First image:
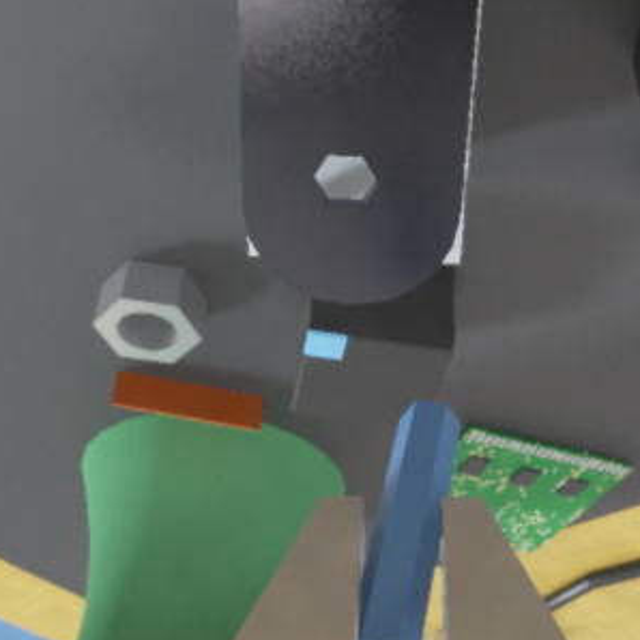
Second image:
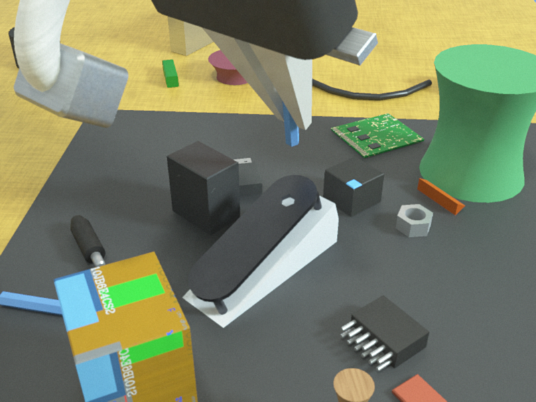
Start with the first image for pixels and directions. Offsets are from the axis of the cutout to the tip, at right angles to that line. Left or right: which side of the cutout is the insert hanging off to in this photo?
right
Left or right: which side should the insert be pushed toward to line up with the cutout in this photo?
left
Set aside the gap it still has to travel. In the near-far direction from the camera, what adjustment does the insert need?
Move it nearer the camera.
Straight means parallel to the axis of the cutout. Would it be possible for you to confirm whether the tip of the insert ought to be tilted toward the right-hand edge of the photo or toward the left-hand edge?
It ought to be tilted toward the left-hand edge.
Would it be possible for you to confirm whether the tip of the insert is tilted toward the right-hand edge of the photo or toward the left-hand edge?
It is tilted toward the right-hand edge.
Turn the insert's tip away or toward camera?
away
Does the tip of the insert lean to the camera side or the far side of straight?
It leans to the camera side, by 2°.
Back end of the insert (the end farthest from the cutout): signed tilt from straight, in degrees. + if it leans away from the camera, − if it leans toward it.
2°
